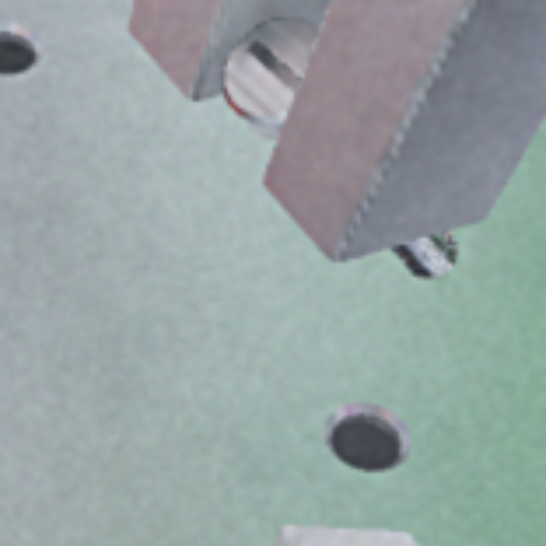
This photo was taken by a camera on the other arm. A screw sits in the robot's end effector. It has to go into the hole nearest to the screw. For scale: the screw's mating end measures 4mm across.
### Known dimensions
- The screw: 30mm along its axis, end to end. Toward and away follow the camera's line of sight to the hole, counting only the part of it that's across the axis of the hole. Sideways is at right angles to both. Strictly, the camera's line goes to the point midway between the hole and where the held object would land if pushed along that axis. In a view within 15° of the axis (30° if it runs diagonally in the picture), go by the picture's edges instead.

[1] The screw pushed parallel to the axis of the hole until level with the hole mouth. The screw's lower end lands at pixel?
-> (378, 450)
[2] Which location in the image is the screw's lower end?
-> (432, 255)
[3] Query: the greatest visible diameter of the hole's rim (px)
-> 73 px
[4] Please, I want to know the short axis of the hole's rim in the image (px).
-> 55 px
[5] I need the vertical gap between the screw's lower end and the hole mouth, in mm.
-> 23.7 mm
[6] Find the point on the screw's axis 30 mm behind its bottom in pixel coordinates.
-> (277, 68)
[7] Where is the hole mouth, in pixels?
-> (367, 437)
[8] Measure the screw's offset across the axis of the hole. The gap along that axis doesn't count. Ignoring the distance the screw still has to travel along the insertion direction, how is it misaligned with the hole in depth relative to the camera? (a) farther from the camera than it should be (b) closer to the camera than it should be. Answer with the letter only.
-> b
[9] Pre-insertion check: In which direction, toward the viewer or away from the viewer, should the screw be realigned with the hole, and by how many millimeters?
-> Away from the viewer, 1.0 mm
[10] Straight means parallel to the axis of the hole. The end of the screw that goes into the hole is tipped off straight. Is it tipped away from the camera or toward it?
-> away
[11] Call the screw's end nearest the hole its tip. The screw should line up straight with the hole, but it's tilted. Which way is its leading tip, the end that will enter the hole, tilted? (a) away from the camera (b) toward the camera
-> a
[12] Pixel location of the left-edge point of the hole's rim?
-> (332, 427)
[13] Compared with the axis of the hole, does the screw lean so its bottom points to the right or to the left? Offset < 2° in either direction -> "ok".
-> right
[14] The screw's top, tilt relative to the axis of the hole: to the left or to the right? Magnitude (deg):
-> left, 24°
